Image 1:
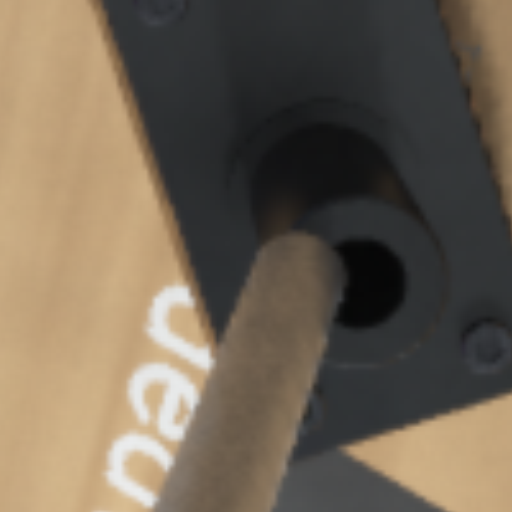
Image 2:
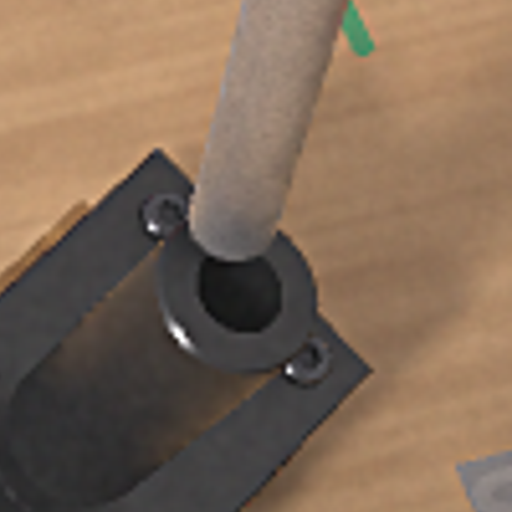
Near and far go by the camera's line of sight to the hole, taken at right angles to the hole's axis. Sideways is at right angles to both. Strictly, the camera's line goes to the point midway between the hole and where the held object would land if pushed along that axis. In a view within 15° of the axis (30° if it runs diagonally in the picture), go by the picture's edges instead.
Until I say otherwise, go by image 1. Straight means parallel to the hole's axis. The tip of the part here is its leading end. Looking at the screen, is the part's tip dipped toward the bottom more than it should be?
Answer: No
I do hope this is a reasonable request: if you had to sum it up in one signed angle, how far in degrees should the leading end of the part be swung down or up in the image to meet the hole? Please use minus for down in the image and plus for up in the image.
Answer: -11°
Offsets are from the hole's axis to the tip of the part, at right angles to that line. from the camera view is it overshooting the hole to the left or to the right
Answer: to the left
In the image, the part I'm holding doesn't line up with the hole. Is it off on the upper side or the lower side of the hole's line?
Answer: upper
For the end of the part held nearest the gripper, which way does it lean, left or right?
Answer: left
